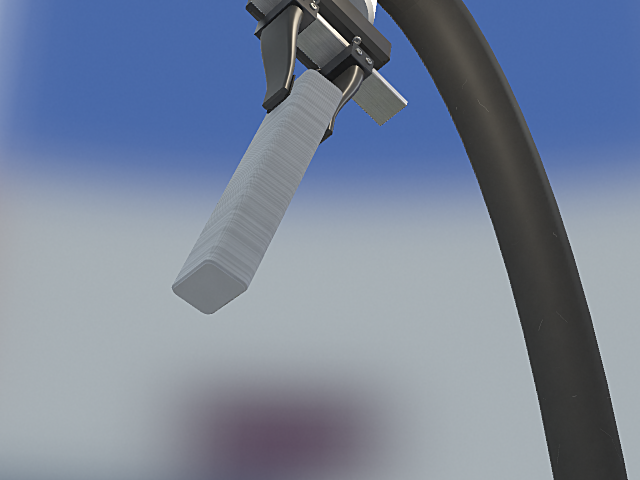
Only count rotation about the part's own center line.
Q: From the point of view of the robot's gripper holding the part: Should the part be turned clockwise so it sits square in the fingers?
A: no
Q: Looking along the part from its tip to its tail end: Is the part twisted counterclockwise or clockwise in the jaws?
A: counterclockwise
